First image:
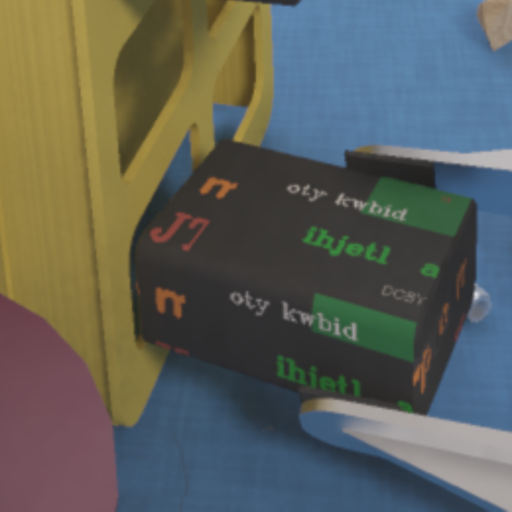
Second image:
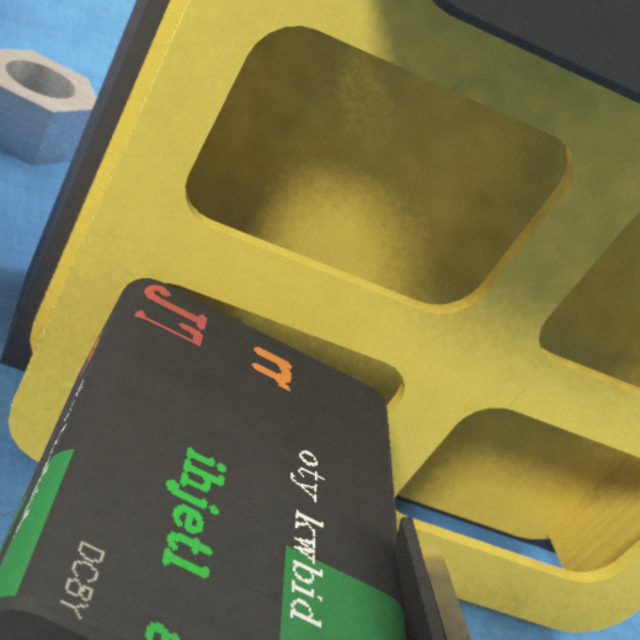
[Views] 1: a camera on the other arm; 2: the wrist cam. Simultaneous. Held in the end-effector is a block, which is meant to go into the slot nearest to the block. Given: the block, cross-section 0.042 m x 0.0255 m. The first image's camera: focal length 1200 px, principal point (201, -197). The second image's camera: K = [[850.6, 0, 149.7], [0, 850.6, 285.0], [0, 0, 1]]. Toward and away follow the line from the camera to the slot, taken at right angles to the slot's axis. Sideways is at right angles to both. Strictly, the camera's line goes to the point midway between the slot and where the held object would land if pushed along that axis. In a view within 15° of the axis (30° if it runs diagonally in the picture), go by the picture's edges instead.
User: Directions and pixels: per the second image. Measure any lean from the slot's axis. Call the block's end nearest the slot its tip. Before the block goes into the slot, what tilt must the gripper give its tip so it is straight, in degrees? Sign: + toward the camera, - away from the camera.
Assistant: +5°

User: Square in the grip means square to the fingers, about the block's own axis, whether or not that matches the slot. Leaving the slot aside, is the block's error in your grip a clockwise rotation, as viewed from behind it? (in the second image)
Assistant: Yes

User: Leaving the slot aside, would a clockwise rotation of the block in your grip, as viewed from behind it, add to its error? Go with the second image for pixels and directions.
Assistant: Yes

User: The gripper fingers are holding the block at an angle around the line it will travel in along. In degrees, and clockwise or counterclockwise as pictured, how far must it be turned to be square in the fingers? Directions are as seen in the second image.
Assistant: 26 degrees, counterclockwise

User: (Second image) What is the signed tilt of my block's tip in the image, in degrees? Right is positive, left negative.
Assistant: 8°

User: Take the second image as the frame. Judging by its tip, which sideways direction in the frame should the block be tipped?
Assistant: Left

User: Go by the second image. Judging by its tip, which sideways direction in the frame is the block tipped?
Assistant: Right

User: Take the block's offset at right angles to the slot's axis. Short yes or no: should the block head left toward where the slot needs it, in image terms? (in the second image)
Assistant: No

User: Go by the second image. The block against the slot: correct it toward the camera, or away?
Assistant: away

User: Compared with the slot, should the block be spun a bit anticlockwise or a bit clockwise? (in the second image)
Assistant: anticlockwise

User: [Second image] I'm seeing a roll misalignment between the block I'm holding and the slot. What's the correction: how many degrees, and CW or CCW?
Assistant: 2° CCW

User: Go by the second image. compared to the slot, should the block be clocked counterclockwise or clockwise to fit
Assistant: counterclockwise
